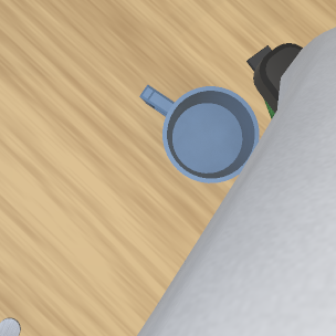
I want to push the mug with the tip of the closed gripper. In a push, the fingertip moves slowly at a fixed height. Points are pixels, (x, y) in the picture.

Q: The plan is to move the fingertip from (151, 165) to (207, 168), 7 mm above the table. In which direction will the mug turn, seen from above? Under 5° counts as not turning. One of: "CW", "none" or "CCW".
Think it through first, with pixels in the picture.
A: In the picture, it goes mostly right.
The center of mass is at (202, 132).
The push's line passes below the center of mass.
Pushing right, below the center of mass, turns it counterclockwise.
Answer: CCW
